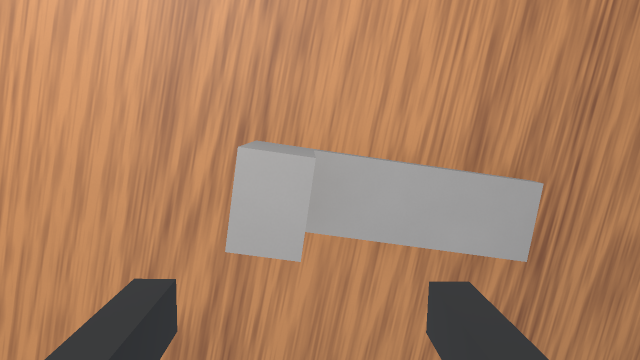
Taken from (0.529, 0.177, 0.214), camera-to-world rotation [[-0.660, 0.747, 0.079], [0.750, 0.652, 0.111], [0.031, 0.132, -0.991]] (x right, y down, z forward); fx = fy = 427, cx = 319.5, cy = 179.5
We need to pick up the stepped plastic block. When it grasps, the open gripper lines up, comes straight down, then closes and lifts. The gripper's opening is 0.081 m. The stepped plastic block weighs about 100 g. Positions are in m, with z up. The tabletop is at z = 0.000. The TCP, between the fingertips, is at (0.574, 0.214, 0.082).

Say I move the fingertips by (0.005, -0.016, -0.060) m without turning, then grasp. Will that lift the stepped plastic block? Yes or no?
Yes

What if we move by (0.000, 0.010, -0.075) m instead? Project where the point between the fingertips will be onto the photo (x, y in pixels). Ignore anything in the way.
(319, 254)

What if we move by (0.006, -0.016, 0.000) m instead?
(254, 289)

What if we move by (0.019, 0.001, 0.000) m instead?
(267, 346)

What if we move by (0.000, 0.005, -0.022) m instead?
(313, 288)

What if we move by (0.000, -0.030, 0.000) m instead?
(232, 247)

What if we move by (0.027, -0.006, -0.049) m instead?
(254, 294)

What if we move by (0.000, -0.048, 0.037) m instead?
(143, 243)

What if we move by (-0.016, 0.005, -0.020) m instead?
(342, 260)
